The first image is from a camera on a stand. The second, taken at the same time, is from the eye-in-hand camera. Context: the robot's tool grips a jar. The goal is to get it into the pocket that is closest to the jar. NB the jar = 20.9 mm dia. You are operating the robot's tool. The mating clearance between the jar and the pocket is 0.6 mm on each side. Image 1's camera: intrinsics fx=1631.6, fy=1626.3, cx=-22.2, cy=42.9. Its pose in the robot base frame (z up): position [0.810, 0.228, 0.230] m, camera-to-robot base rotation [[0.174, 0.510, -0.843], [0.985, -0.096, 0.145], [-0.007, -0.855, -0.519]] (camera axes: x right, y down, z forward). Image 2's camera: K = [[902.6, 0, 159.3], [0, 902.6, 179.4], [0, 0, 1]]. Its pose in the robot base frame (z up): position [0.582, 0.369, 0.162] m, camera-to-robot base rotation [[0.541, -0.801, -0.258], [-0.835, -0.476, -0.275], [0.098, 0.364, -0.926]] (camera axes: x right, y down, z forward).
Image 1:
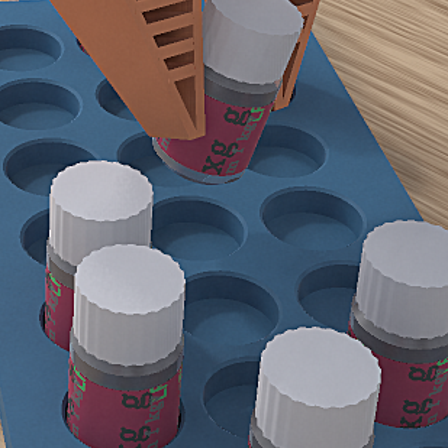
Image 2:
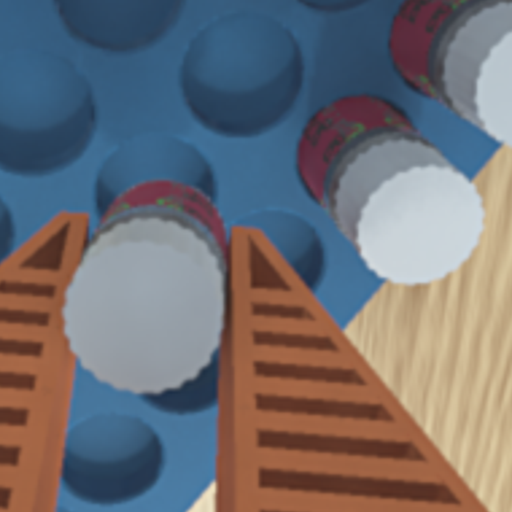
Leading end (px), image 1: (196, 160)
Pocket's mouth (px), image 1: (194, 227)
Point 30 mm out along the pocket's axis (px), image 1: (203, 114)
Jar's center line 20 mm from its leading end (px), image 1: (226, 85)
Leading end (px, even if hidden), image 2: (164, 238)
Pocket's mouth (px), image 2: (155, 192)
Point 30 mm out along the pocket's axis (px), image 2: (173, 266)
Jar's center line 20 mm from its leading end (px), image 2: (154, 272)
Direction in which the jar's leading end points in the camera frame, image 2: [0.07, -0.19, 0.98]
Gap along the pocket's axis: 18 mm
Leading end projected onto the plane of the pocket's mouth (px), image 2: (154, 197)
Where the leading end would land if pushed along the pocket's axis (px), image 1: (191, 225)
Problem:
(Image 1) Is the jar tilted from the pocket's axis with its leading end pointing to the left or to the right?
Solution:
Left
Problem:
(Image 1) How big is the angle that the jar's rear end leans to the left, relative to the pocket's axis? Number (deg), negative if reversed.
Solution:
-14.4
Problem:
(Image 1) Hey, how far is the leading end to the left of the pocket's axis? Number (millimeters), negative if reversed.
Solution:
+1
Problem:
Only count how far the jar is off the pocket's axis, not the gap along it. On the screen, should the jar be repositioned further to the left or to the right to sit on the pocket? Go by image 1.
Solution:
It should be repositioned further to the right.
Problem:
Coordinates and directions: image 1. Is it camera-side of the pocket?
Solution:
No.
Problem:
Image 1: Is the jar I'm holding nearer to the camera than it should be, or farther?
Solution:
It's farther than it should be.
